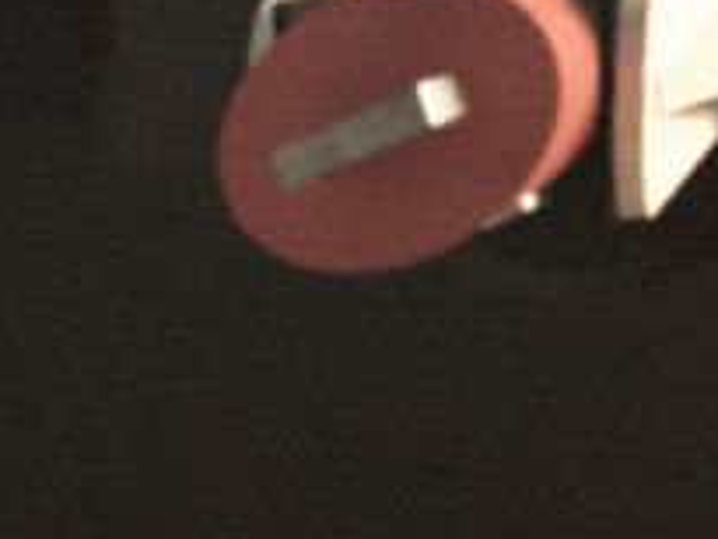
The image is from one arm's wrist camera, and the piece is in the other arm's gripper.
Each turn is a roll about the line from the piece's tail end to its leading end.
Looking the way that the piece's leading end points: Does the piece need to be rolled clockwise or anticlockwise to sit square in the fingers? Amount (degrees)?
21° anticlockwise

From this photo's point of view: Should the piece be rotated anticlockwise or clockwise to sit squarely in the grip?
clockwise

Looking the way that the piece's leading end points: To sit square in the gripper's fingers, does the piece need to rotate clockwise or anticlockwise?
anticlockwise

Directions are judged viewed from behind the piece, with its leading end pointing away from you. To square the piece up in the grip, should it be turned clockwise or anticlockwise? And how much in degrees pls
21° anticlockwise
